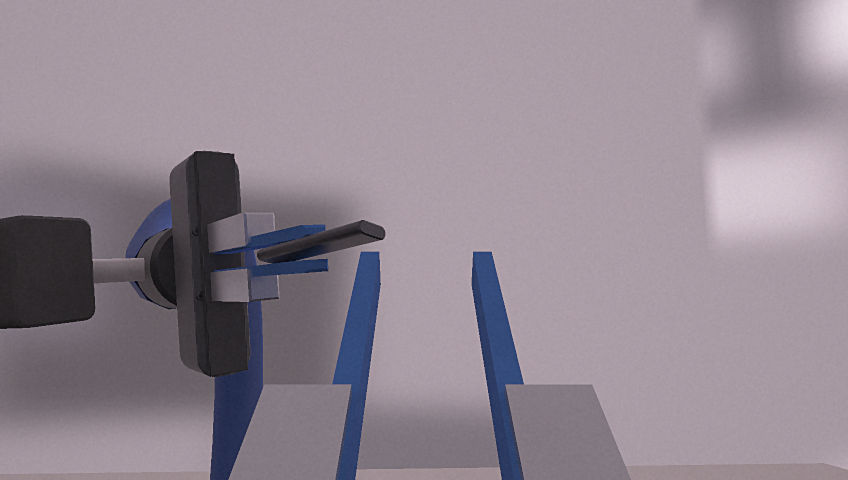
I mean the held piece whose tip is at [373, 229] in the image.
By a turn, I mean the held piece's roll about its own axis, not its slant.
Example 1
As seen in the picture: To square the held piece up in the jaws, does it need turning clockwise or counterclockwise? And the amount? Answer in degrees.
16 deg counterclockwise
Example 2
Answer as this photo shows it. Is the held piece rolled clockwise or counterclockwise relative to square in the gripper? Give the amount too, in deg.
16 deg clockwise
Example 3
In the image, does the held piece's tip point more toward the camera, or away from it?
toward
